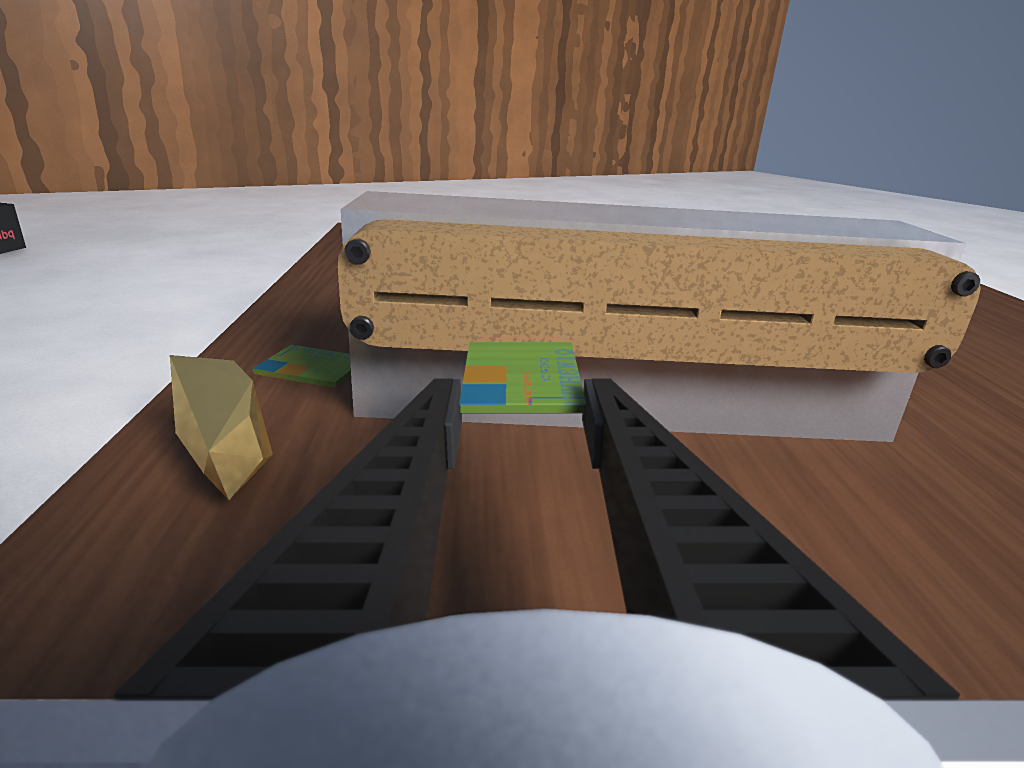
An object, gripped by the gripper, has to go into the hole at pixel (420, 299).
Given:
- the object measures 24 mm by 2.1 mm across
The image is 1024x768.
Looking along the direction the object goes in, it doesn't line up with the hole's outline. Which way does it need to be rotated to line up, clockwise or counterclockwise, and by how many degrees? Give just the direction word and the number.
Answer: clockwise 3.1
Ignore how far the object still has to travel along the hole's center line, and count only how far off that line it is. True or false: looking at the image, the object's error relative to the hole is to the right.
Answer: True
